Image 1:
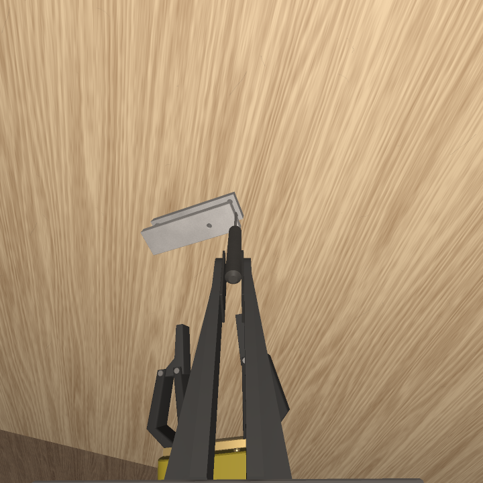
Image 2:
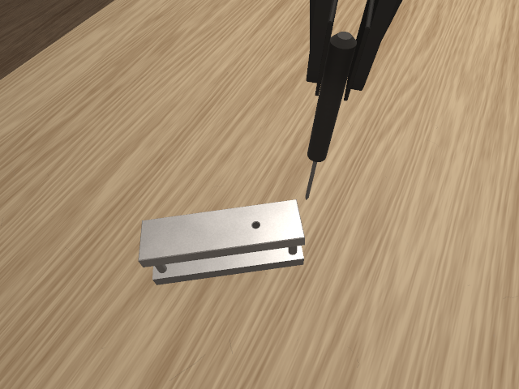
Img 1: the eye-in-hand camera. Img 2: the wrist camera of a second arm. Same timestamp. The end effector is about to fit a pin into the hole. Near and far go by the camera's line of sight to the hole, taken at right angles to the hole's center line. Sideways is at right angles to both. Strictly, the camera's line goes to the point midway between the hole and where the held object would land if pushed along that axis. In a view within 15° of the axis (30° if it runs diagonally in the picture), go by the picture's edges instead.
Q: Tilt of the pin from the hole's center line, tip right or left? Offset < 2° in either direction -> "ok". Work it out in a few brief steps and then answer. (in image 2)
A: Tip at (306, 200)
50 mm back along its center line: (322, 131)
If it were straight, that would be at (309, 129)
The difference has a component of 12.5 px right
At about 2.45 px/mm, that's 12.5 / 2.45 = 5.1 mm
Its tail end leans asin(5.1 / 50) = 6° that way, so its tip points left
Answer: left
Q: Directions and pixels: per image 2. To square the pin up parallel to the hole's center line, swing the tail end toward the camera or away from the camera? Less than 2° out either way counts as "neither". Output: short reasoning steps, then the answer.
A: Tip at (306, 200)
50 mm back along its center line: (322, 131)
If it were straight, that would be at (309, 129)
The difference has a component of 1.9 px toward the camera
At about 1.71 px/mm, that's 1.9 / 1.71 = 1.1 mm
Its tail end leans asin(1.1 / 50) = 1° that way, so its tip points away from the camera
Answer: neither
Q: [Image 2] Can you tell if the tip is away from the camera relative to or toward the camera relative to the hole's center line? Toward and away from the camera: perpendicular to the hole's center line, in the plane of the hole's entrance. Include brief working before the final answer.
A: Image 2: tip at (306, 200), hole at (255, 224)
Image 1: tip at (235, 211), hole at (209, 225)
Let g be the gap along the axis, d the offset away from image 2's camera, and s the offset to the right in image 2
s ≈ 27.0 mm
In image 2 it looks 8.6 mm out along the axis: 0.53 g + 0.84 d - 0.11 s = 8.6
In image 1 it looks -19.3 mm out along the axis: 0.46 g - 0.67 d - 0.58 s = -19.3
Solving: g = 6.3 mm, d = 9.8 mm
Answer: away
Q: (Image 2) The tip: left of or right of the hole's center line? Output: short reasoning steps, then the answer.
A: Tip at (306, 200), hole at (255, 224)
Gap along the axis ≈ 6.4 mm
Pushed straight in, it lands at (305, 207)
Its miss has a component of 50.8 px right
Scale that way ≈ 1.88 px/mm
Offset = 50.8 / 1.88 = 27.0 mm
Answer: right
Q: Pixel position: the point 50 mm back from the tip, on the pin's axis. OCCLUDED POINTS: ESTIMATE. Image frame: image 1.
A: (234, 241)
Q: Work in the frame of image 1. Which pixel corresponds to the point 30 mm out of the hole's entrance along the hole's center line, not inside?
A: (201, 242)
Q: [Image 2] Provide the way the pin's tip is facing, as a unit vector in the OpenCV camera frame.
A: [-0.03, 0.58, 0.82]
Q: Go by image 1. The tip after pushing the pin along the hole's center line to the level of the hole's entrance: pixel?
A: (236, 208)
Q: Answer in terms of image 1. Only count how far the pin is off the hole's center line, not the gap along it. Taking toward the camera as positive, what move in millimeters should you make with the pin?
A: -24.0 mm
